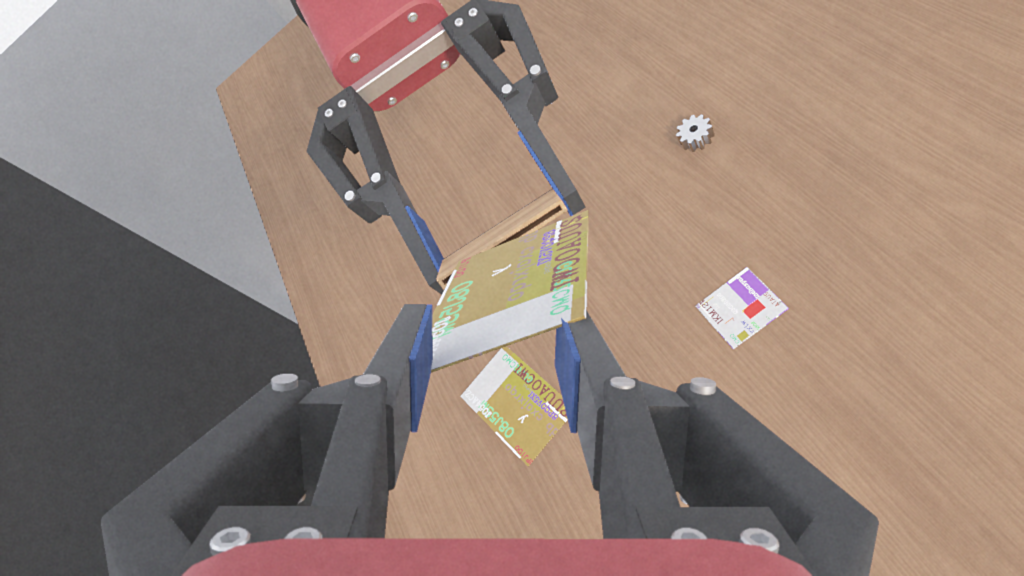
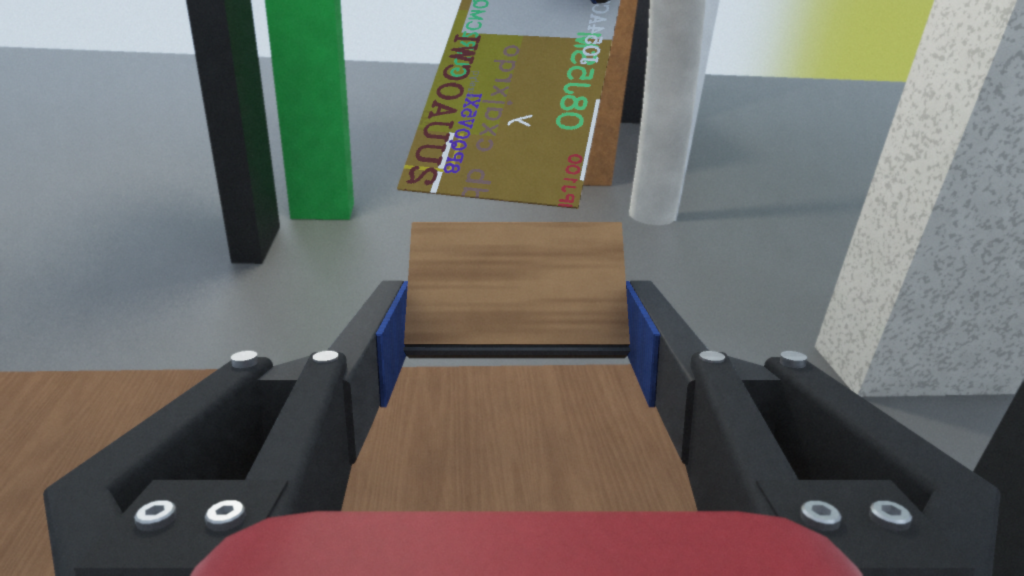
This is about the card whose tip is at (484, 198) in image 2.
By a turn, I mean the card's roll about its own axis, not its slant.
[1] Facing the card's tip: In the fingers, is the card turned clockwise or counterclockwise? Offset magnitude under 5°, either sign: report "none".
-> Clockwise
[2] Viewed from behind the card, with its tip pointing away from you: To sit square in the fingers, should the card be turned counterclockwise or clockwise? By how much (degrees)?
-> Clockwise, 26°
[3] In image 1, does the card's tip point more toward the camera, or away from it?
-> Away
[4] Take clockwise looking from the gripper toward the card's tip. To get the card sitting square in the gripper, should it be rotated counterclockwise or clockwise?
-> Clockwise
